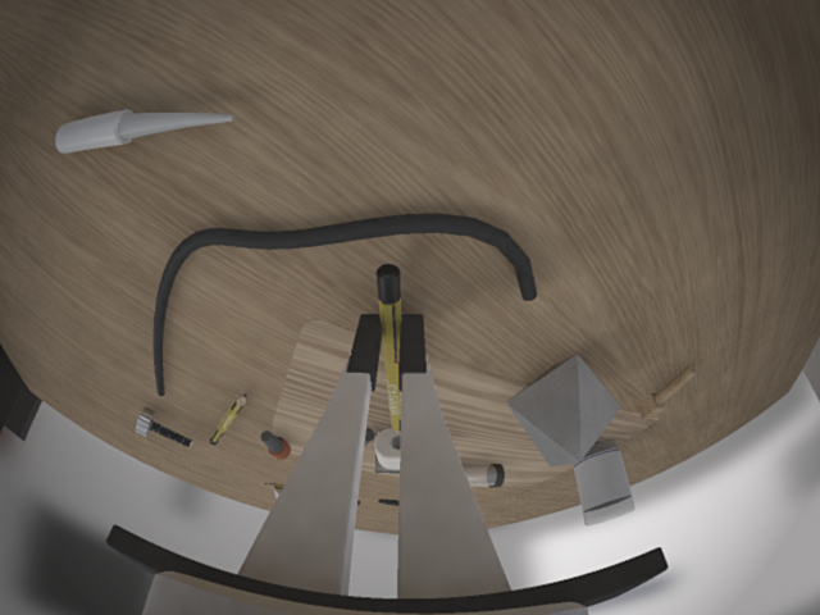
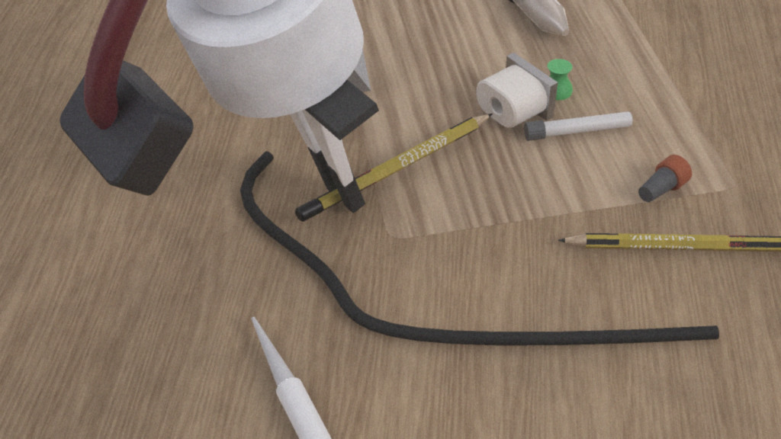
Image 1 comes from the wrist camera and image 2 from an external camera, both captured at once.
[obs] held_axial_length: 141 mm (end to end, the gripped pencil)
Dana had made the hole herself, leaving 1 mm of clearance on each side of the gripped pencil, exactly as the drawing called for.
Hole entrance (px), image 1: (398, 442)
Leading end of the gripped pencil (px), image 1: (398, 434)
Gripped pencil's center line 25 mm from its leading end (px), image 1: (397, 419)
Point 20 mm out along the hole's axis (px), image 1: (397, 430)
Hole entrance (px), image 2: (496, 106)
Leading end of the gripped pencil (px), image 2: (492, 113)
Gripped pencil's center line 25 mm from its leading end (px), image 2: (460, 130)
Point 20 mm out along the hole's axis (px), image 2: (470, 119)
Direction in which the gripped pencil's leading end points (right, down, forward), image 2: [0.80, -0.44, 0.42]
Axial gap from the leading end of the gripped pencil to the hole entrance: 2.9 mm
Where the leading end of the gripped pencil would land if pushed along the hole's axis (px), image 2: (495, 112)
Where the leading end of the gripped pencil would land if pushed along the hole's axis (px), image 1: (398, 436)
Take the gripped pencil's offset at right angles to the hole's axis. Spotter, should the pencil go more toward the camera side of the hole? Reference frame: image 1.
Yes
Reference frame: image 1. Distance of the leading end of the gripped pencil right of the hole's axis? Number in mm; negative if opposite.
0.5
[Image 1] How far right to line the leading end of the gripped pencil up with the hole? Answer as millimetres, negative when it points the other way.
-0.5
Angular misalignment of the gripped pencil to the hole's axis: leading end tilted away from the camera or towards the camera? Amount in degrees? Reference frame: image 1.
0°
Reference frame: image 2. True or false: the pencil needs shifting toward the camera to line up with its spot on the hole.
True
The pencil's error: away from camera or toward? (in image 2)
Away from the camera.
